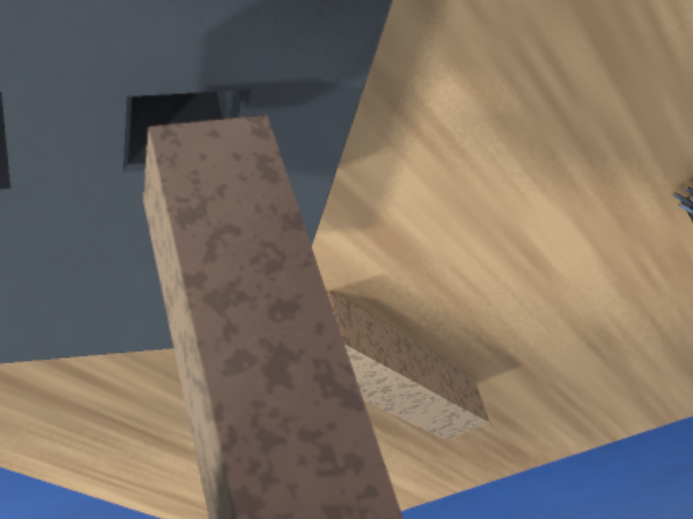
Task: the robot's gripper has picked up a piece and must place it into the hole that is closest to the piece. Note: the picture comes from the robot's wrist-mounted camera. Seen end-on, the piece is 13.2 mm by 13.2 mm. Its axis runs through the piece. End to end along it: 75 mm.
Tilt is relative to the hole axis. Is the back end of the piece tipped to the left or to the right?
right

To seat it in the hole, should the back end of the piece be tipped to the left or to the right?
left

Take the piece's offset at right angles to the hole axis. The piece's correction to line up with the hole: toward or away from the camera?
Away

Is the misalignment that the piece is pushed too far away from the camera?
No

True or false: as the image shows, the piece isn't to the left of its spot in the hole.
True

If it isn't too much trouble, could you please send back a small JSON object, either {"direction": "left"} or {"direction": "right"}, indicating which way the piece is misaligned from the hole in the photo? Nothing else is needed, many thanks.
{"direction": "right"}

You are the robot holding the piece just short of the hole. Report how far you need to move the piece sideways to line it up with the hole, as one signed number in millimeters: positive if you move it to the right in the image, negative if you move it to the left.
-1.5 mm
